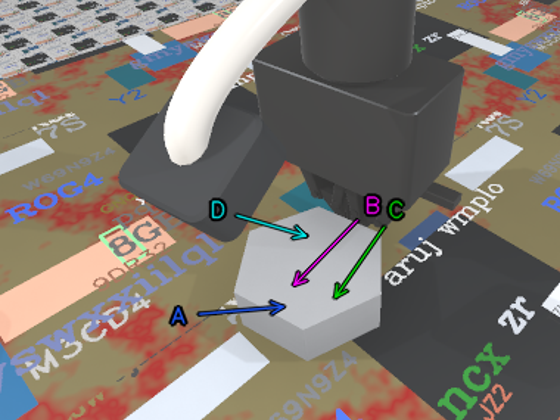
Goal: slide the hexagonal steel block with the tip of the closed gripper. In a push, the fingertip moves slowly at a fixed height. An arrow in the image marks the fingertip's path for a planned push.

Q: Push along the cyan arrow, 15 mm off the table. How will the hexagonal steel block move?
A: It slides, and turns clockwise by about 20° (seen from above).
